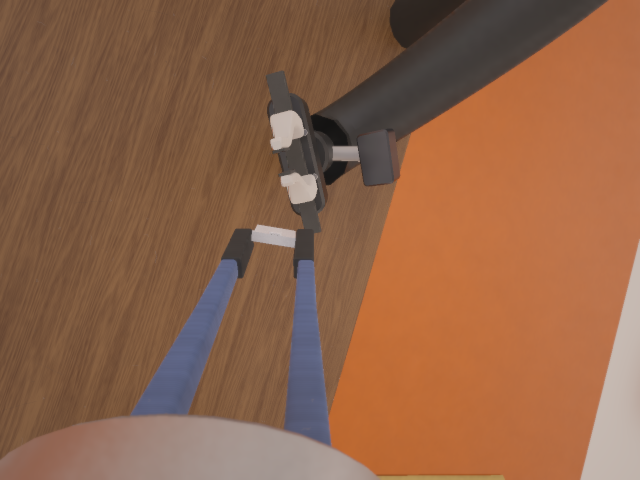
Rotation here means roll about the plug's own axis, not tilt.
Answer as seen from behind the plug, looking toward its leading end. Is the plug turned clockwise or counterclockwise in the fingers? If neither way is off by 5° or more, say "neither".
clockwise
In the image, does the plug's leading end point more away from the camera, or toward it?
away
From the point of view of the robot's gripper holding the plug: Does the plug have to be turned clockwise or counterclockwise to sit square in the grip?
counterclockwise
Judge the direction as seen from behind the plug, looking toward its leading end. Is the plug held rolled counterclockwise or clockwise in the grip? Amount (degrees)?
10° clockwise
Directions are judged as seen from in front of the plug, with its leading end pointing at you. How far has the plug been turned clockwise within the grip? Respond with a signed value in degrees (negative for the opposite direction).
-10
